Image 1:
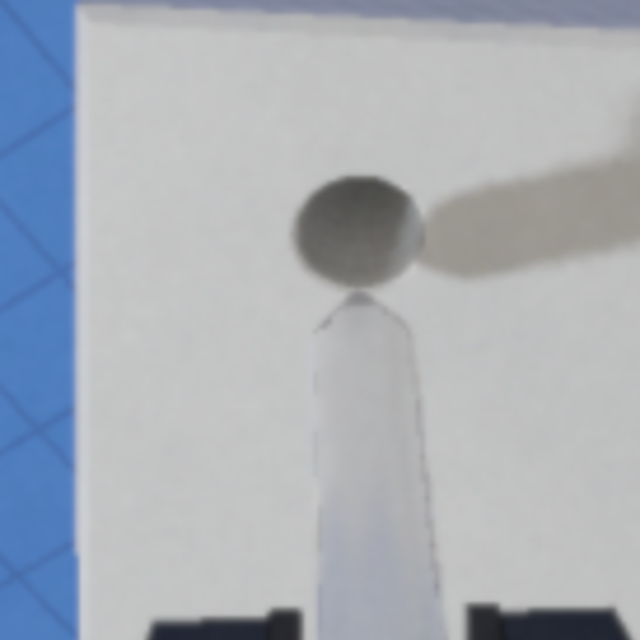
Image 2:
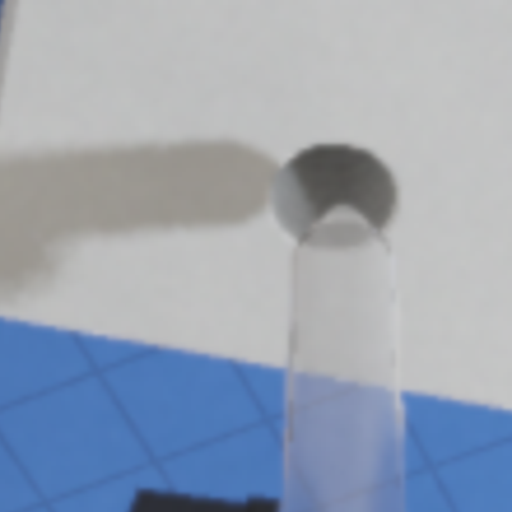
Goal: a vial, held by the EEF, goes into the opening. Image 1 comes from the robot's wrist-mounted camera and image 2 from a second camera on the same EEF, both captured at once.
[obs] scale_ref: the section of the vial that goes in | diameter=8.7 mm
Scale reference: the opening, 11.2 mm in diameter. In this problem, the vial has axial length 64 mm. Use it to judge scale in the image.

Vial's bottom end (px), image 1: [359, 301]
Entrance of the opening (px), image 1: [360, 234]
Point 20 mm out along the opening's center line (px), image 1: [363, 359]
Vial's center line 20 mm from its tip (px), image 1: [368, 437]
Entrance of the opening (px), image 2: [333, 200]
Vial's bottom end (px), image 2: [342, 214]
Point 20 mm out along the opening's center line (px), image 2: [338, 330]
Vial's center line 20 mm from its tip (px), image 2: [343, 350]
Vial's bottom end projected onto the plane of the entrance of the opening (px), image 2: [340, 174]
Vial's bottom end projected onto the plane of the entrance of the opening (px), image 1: [358, 262]

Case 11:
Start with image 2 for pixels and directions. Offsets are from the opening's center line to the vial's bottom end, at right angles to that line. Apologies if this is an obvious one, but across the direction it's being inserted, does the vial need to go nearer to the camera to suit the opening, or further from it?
further

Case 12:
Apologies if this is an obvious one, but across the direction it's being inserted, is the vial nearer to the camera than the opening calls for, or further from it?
nearer

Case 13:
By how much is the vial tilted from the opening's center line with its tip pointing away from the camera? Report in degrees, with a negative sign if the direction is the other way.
0

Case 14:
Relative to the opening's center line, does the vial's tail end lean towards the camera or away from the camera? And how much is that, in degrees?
0°

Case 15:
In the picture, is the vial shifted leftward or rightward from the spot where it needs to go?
It's shifted rightward.

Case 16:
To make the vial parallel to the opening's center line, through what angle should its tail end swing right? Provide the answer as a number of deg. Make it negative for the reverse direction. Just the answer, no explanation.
1

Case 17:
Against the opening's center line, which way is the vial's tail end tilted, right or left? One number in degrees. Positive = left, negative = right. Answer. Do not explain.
1
